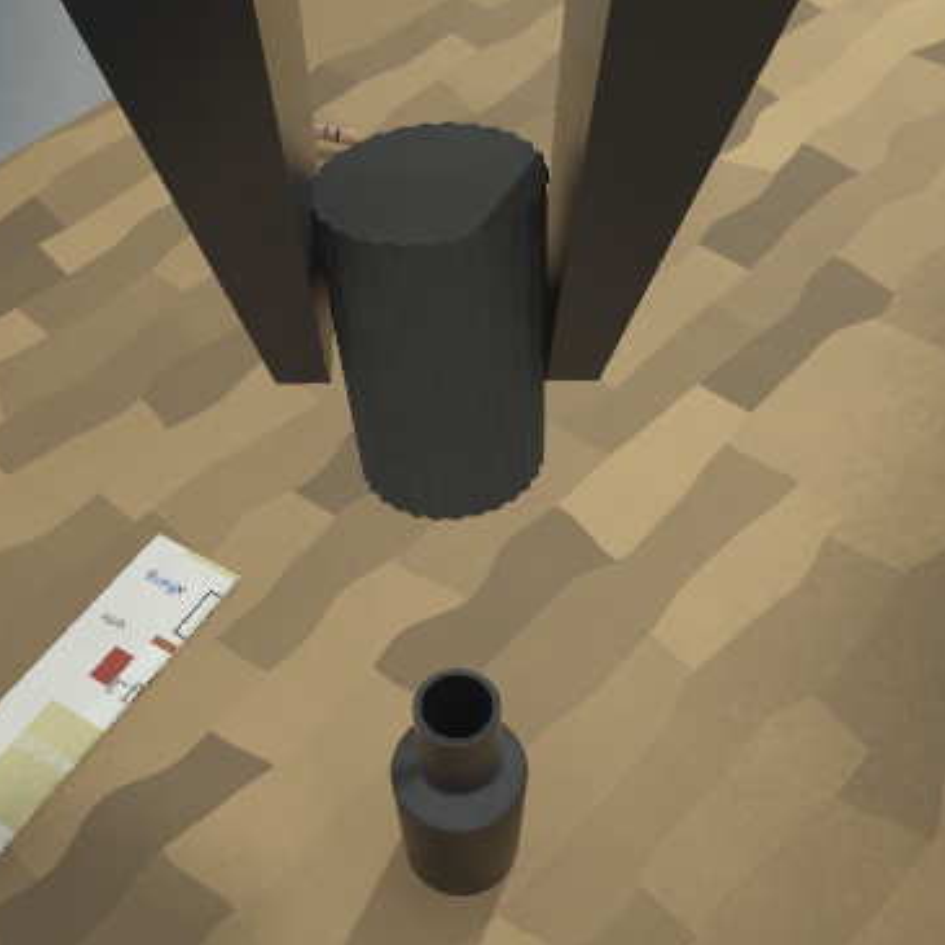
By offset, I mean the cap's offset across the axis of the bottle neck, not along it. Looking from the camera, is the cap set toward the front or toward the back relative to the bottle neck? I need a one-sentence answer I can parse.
It is set toward the back.
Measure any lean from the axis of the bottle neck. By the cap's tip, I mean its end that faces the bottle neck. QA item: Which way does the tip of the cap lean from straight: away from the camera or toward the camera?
The tip leans 7° toward the camera.
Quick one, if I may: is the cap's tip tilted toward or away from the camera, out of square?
Toward
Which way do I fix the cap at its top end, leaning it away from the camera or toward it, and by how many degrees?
Toward the camera, 7°
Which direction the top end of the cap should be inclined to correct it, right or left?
It should be inclined to the right.
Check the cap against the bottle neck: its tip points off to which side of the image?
Right
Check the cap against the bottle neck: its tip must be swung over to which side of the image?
Left
